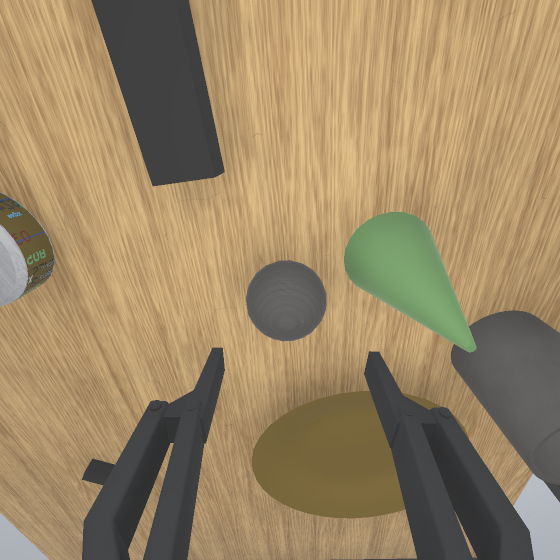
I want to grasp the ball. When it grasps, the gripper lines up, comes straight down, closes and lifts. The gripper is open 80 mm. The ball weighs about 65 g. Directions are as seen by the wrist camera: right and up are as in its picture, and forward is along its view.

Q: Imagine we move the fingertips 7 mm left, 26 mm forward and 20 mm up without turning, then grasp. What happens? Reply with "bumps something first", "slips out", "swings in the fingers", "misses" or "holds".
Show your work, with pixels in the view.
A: Open fingertips: (220, 317) and (343, 320)
Their height above the table: 56 mm
Way in: clear.
The fingers overlap it by 3 mm from their tips.
They meet a corner or a slope.
That's too steep for friction to hold.
Answer: slips out

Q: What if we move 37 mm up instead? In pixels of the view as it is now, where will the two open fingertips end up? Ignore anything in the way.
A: (223, 294) and (366, 298)

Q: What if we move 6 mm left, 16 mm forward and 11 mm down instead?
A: (219, 370) and (348, 373)
